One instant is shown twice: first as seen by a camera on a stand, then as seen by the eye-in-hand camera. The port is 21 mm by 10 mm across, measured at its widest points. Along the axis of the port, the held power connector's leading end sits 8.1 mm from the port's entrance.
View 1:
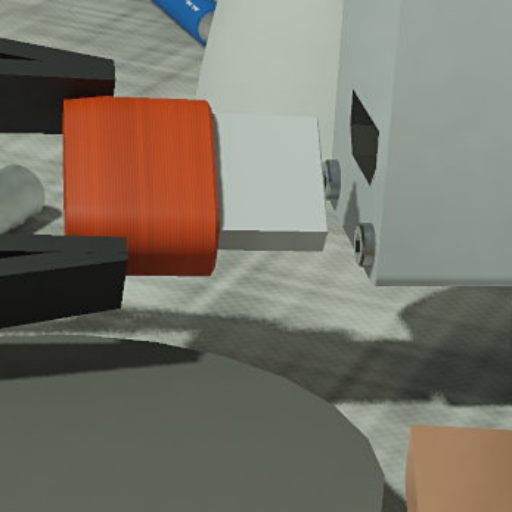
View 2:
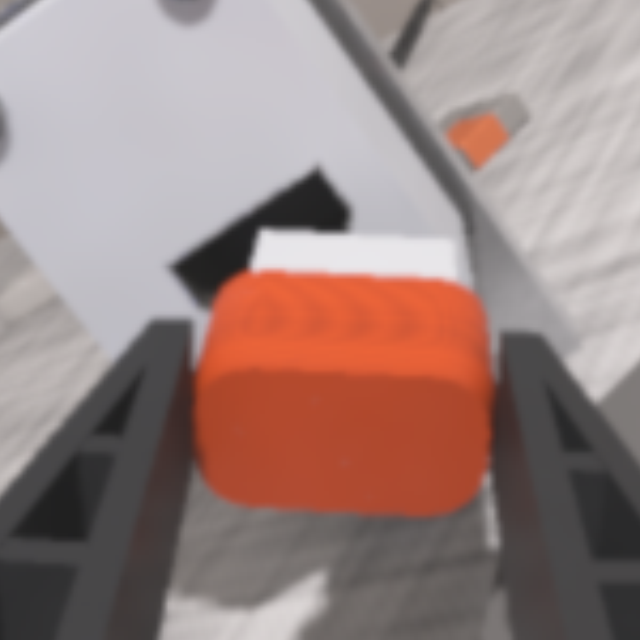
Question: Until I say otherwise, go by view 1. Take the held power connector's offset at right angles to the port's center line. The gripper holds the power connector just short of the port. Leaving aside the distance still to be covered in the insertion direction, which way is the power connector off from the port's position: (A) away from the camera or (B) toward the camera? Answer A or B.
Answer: B

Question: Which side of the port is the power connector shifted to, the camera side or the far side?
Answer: The camera side, 6 mm.

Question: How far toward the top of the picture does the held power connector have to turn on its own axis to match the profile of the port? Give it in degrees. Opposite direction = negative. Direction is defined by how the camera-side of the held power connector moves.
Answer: 36.9

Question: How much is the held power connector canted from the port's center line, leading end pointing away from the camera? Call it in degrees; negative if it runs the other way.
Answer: -2.0

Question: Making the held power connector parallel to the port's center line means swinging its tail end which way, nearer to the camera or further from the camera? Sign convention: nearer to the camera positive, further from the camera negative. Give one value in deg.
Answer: 2.0

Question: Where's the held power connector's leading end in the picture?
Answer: (319, 190)

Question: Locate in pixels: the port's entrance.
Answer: (363, 140)

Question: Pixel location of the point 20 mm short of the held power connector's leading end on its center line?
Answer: (185, 187)

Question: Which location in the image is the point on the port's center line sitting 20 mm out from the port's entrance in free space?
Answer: (235, 136)

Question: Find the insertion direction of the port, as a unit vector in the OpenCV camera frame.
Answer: [0.94, -0.02, 0.34]

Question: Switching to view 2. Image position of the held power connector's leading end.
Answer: (355, 276)

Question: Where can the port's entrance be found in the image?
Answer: (268, 251)

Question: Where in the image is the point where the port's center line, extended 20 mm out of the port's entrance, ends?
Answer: (255, 320)

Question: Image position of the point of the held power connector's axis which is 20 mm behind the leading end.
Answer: (348, 356)

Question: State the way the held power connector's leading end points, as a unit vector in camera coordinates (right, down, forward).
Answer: [-0.02, -0.32, 0.95]

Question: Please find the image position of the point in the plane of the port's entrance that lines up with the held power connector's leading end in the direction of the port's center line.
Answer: (356, 250)

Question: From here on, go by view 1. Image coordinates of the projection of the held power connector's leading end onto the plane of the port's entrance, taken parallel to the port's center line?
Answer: (371, 191)

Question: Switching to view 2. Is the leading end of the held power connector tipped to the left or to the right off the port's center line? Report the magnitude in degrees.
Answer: 1.3 degrees right
